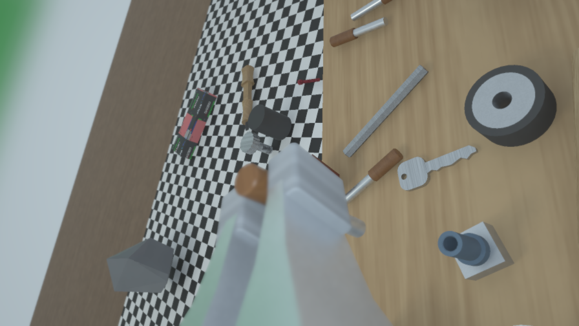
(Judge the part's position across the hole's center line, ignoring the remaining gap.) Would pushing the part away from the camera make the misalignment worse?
No

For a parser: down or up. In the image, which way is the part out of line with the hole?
down

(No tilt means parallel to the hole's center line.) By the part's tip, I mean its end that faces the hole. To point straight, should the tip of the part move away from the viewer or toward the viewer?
toward

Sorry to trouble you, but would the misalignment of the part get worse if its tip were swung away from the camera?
Yes

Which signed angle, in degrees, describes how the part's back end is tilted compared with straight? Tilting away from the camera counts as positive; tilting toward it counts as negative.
-2°

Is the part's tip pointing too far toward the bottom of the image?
Yes
